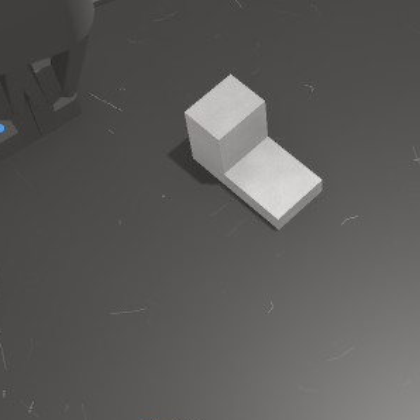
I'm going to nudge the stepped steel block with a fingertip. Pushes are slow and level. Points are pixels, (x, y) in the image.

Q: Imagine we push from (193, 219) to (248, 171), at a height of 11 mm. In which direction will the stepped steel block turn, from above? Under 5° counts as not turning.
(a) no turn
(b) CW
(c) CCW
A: c
